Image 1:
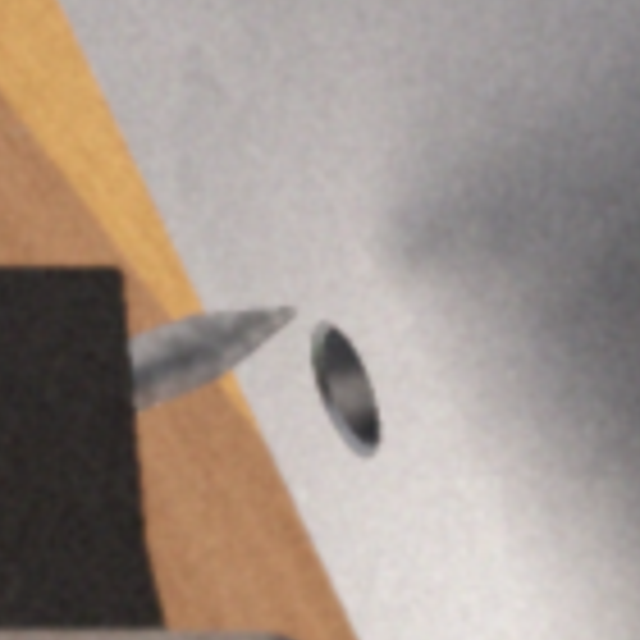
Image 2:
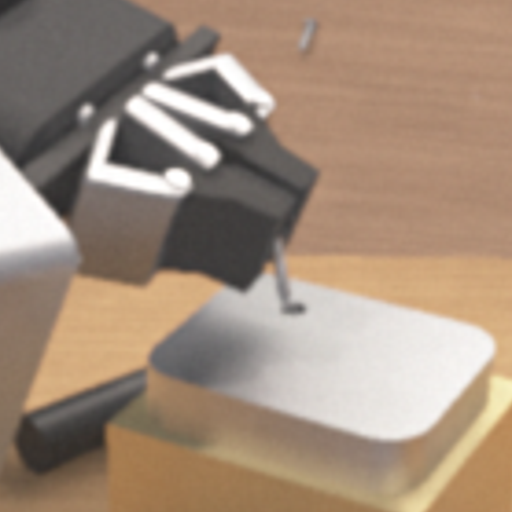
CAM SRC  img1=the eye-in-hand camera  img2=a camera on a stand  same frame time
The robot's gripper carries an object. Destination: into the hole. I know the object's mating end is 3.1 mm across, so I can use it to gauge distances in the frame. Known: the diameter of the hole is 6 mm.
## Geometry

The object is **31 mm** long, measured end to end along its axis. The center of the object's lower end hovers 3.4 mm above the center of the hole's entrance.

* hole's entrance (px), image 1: (344, 390)
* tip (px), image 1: (294, 311)
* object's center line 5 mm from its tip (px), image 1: (198, 349)
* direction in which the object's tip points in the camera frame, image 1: [0.89, -0.35, 0.30]
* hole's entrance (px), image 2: (292, 308)
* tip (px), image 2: (286, 310)
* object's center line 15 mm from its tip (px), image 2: (278, 257)
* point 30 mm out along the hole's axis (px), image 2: (295, 196)
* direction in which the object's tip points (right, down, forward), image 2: [0.12, 0.86, 0.50]
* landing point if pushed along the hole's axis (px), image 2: (286, 323)
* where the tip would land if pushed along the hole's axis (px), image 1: (362, 288)
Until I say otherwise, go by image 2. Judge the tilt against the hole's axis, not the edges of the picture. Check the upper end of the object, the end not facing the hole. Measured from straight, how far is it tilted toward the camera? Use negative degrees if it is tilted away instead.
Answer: 4°
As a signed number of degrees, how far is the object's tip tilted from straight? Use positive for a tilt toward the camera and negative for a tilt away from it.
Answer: -4°
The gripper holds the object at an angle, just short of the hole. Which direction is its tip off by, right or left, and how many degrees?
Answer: Right, 8 degrees
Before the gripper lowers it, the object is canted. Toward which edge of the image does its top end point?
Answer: Left
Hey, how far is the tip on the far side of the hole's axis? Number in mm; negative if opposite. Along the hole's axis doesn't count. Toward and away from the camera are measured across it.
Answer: -7
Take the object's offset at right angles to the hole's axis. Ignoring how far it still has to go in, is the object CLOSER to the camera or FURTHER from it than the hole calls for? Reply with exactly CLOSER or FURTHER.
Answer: CLOSER
